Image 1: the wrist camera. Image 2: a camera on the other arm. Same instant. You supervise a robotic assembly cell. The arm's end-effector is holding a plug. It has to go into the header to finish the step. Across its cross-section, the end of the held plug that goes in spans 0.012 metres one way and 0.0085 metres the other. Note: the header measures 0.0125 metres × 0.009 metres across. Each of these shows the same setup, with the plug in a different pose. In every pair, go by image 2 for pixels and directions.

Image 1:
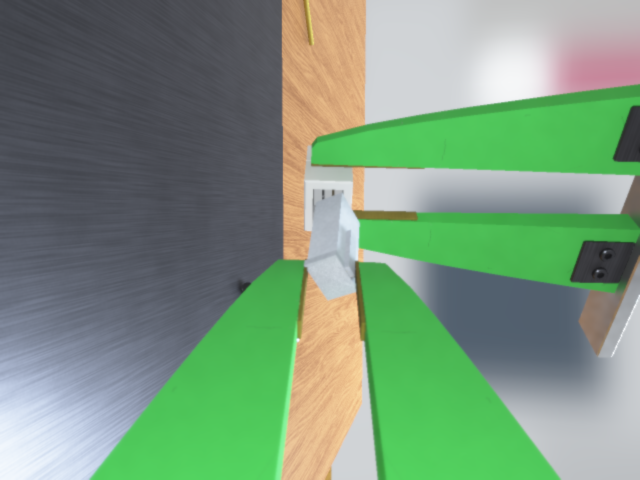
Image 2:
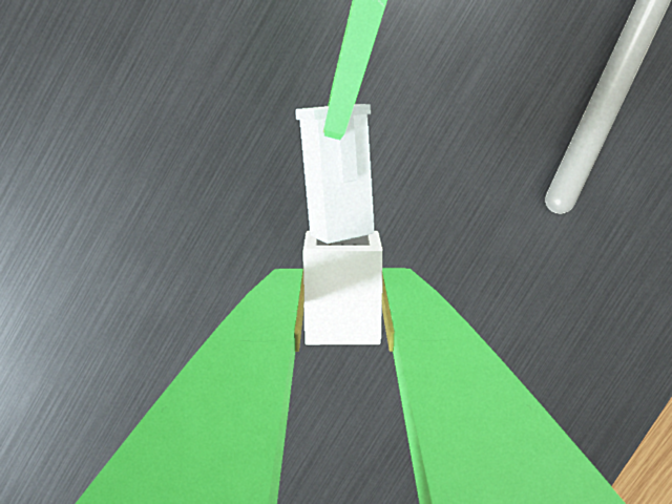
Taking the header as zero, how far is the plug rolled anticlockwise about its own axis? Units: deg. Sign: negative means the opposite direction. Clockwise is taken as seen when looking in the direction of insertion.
28
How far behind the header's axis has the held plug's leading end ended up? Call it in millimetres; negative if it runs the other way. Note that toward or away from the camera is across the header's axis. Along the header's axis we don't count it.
-3.1
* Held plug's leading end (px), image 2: (342, 235)
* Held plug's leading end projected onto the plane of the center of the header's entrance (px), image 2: (342, 243)

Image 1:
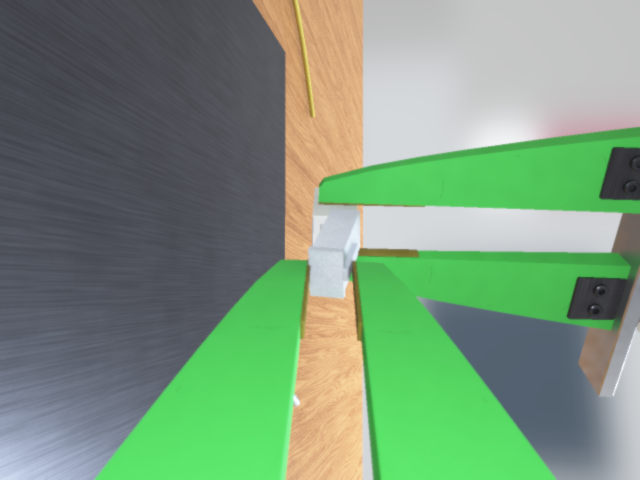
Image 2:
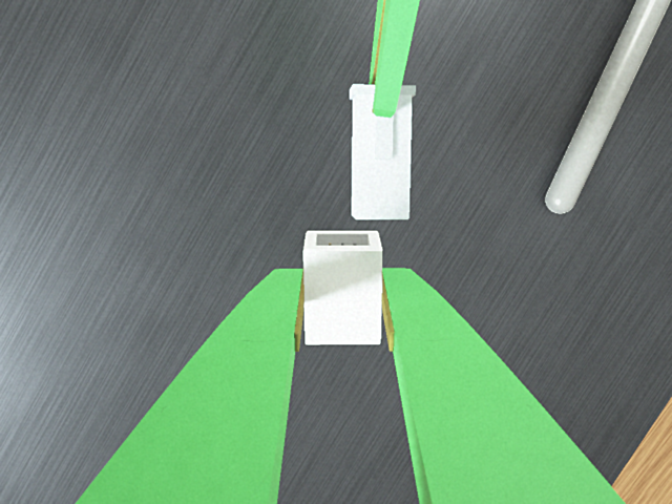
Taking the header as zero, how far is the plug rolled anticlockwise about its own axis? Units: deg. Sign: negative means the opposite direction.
3
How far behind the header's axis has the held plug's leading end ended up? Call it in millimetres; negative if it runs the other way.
-2.9
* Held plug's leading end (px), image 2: (379, 217)
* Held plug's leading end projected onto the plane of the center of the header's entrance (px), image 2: (379, 243)

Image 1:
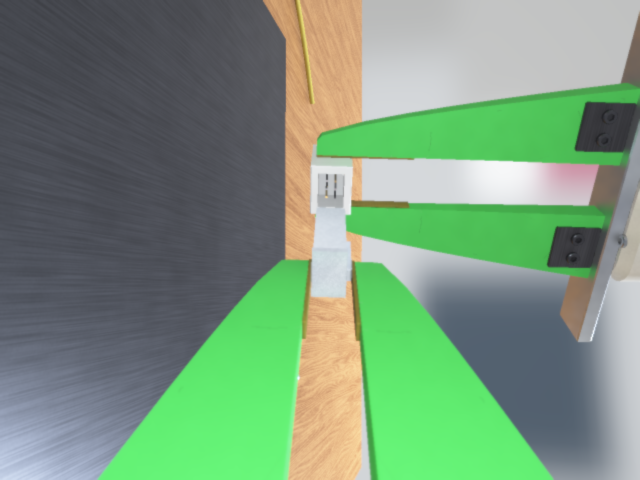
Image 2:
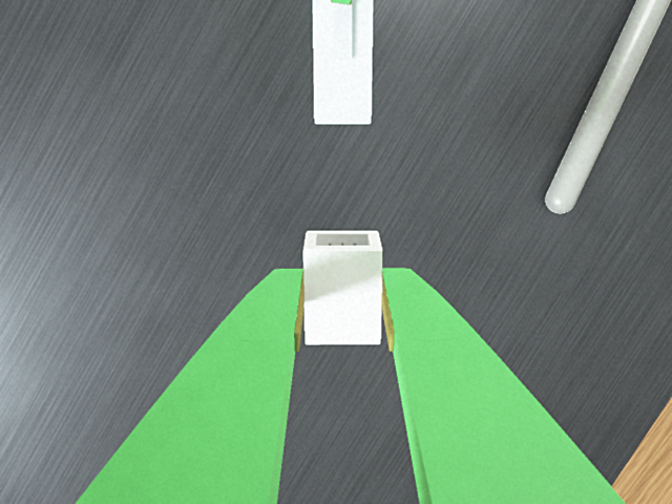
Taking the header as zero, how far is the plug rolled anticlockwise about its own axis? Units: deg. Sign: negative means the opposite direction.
0
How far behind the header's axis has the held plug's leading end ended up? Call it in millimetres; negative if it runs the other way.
0.0
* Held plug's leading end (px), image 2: (342, 121)
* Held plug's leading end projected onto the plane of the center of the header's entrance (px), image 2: (342, 239)
